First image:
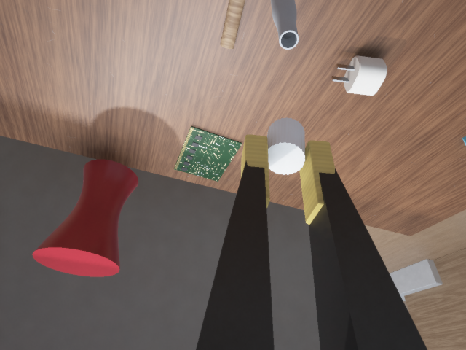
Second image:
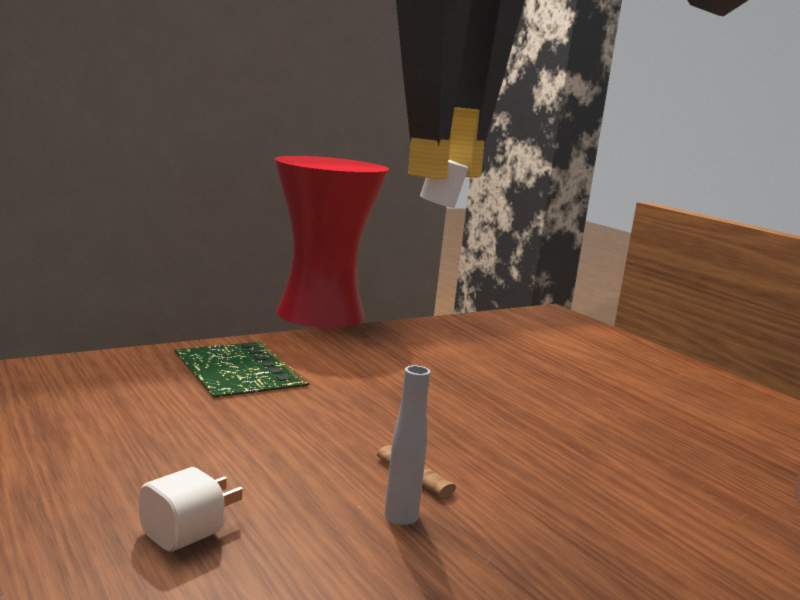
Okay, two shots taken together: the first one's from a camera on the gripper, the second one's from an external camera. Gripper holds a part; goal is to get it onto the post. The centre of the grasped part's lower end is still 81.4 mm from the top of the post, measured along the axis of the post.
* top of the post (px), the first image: x=288, y=40
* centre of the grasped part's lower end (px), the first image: x=285, y=133
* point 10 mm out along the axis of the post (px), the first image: x=290, y=48
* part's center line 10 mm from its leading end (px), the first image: x=285, y=146
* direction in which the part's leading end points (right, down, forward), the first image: [0.16, -0.67, 0.72]
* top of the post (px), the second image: x=417, y=369
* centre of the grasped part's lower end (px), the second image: x=437, y=201
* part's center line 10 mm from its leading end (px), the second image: x=444, y=181
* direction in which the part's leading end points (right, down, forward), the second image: [-0.31, 0.92, 0.24]
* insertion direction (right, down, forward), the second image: [-0.10, 0.96, 0.26]
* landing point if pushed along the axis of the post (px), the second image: x=419, y=364
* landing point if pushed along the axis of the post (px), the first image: x=276, y=46
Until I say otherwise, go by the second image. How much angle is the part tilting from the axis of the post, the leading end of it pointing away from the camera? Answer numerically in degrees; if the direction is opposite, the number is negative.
-1
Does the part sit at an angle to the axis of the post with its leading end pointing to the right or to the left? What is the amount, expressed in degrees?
12° left
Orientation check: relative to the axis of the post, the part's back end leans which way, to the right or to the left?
right
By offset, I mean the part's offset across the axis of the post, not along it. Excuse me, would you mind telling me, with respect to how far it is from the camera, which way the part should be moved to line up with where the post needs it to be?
Nearer the camera
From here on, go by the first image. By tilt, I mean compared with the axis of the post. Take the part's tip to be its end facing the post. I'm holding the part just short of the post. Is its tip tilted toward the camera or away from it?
Away from the camera.
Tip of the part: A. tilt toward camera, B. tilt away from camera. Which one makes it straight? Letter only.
A
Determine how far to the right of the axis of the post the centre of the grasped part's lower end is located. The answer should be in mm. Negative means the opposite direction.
-8.3
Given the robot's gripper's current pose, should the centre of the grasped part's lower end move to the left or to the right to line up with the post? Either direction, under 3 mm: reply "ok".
right
